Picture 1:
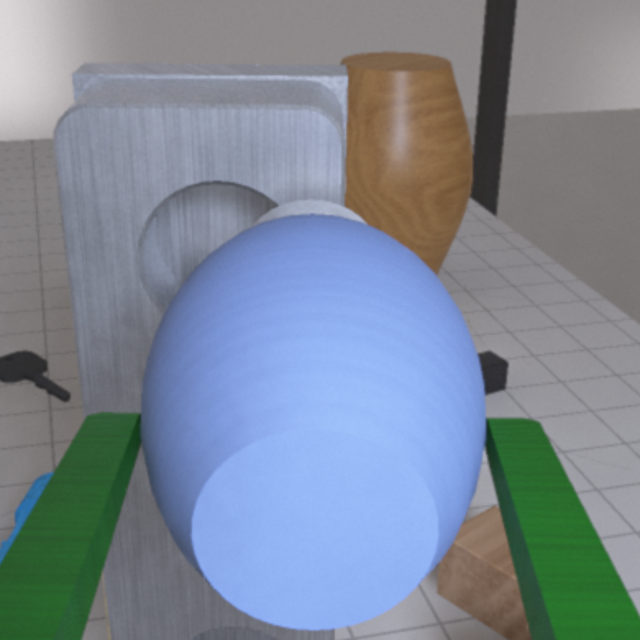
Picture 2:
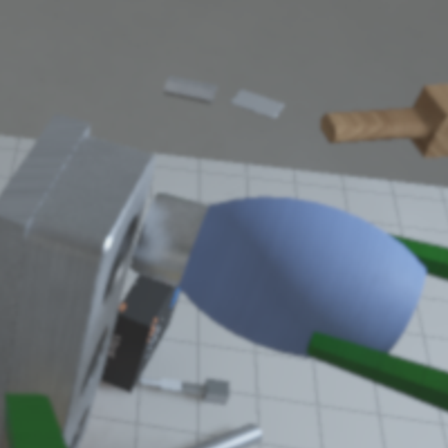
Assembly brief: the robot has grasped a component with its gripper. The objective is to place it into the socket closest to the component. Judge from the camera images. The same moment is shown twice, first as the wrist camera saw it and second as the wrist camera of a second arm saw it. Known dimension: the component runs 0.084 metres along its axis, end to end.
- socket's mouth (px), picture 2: [120, 260]
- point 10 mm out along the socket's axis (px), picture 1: [216, 282]
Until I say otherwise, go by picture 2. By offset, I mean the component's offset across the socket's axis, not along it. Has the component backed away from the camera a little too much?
Yes
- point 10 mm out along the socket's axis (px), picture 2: [149, 269]
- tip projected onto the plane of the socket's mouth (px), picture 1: [310, 264]
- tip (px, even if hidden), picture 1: [310, 269]
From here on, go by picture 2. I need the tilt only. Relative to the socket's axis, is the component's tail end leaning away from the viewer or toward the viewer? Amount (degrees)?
away, 1.1 degrees
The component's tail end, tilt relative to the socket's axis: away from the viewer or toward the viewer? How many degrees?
away, 1.1 degrees
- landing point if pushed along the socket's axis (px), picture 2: [136, 228]
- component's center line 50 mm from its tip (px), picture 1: [312, 396]
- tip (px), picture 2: [144, 231]
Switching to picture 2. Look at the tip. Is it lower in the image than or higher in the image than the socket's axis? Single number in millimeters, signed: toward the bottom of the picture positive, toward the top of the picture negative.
-11.5
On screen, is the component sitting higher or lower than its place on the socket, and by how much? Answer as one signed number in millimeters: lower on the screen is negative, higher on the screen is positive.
+11.5 mm
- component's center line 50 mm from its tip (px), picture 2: [293, 277]
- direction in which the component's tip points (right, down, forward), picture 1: [-0.01, -0.48, 0.88]
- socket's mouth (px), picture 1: [220, 262]
